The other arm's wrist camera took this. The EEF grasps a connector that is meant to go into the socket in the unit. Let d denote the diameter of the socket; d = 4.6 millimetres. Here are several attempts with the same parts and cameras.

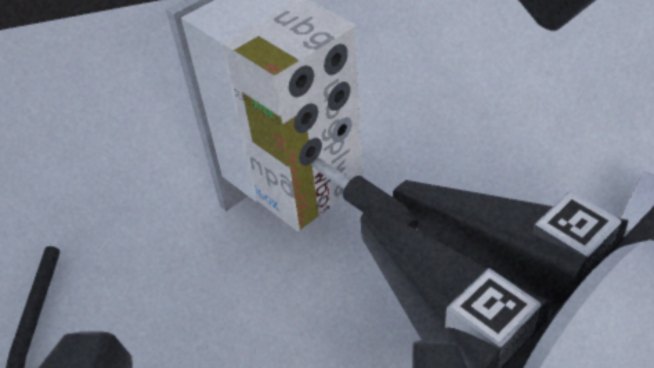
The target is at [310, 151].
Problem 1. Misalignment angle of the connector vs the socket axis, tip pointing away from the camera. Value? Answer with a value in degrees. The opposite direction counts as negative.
0
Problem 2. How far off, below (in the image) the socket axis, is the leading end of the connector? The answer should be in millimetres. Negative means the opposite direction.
2.0

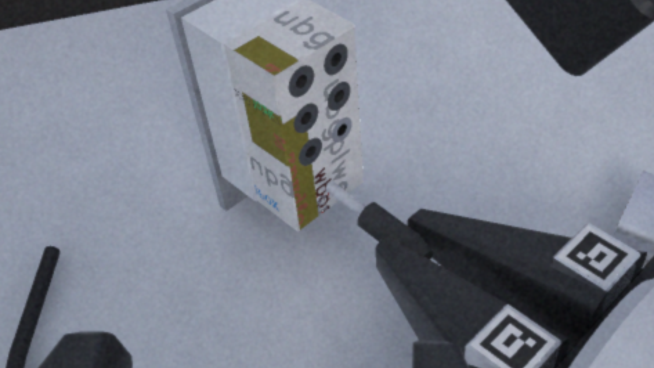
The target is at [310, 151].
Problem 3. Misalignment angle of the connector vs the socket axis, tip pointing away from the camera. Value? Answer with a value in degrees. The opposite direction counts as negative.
-2
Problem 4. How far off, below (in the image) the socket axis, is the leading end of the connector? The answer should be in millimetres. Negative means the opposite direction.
5.9
